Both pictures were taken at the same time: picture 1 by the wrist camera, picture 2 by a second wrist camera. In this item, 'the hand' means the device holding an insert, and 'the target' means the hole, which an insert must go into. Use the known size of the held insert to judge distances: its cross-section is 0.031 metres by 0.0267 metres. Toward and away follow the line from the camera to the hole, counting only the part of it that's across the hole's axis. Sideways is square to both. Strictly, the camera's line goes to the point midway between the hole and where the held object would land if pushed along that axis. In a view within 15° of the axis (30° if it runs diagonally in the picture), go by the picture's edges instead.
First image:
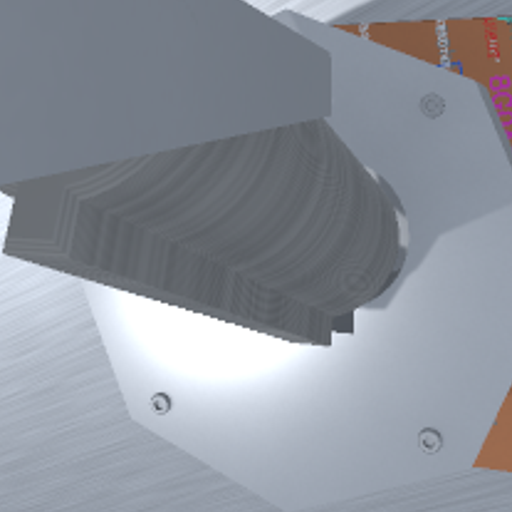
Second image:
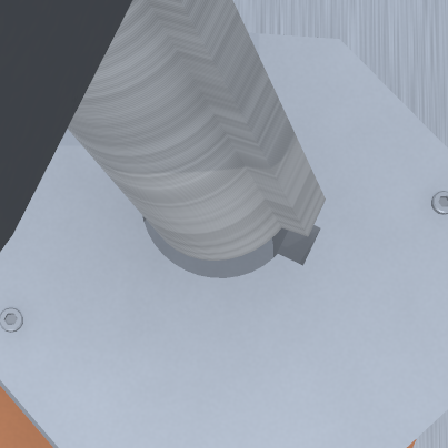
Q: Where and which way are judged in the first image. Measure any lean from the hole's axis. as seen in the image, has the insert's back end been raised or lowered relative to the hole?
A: it's been raised.
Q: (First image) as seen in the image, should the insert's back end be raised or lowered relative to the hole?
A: it should be lowered.
